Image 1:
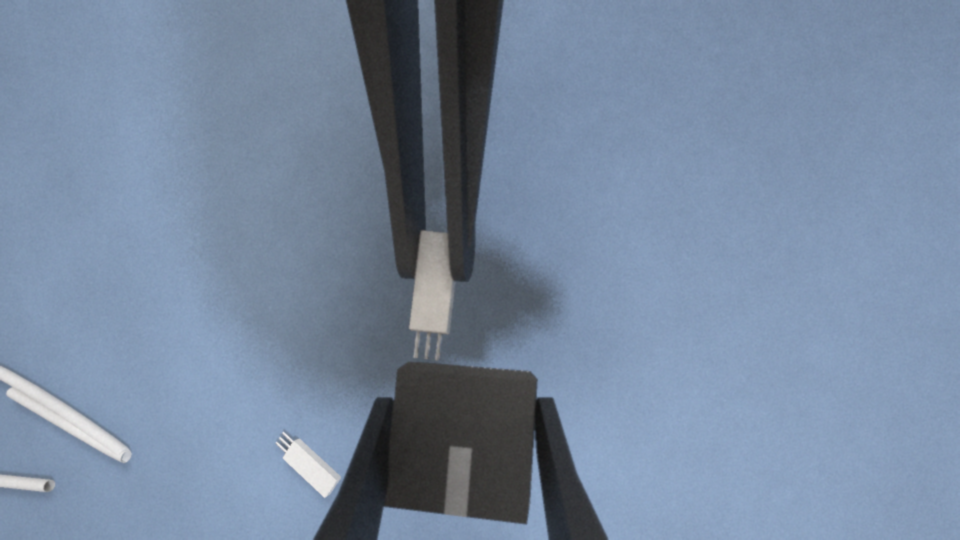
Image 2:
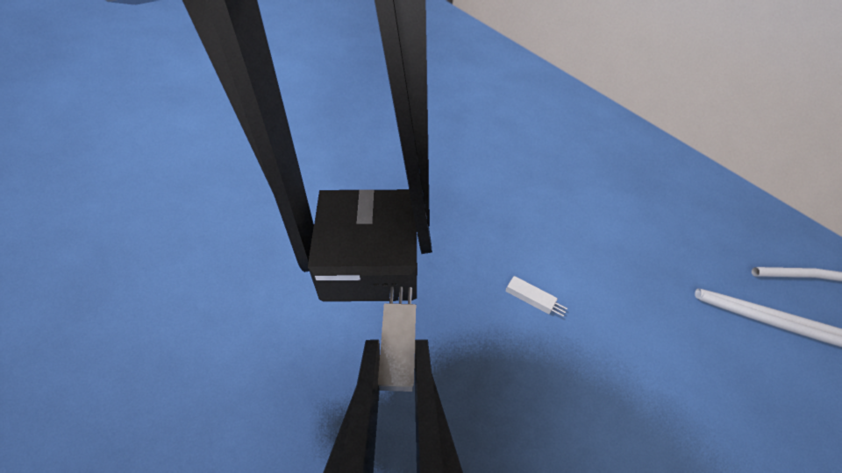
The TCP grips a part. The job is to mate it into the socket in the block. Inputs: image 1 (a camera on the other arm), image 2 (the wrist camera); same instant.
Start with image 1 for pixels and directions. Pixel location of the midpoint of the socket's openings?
[445, 364]

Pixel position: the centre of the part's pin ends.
[426, 358]

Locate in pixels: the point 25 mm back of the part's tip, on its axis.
[439, 250]

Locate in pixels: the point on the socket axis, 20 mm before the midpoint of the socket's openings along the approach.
[452, 276]

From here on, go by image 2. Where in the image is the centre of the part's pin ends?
[401, 287]

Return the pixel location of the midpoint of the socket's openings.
[385, 284]

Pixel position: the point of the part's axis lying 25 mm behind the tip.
[396, 372]

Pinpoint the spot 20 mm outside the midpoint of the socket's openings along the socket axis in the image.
[382, 351]

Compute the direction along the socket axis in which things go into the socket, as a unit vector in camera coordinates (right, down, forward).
[-0.01, -0.81, 0.59]

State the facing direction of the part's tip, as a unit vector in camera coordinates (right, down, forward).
[0.02, -0.78, 0.62]

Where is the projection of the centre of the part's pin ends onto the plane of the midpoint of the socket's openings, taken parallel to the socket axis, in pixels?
[401, 285]

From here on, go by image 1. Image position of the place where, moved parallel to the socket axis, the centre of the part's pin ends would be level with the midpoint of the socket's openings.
[425, 362]

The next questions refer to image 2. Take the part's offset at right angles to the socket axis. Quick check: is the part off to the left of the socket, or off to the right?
It's off to the right.

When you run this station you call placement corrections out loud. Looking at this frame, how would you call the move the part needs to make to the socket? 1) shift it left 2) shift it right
1

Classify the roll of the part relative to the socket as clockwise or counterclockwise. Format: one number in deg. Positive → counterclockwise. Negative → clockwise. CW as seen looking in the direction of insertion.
-1

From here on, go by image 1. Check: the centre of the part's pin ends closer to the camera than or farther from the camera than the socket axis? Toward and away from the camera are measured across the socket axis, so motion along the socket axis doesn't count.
Farther

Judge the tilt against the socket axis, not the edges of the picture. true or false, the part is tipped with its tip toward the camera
false

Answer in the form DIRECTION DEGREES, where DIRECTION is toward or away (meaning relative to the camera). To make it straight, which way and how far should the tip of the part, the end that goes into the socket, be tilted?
toward 3
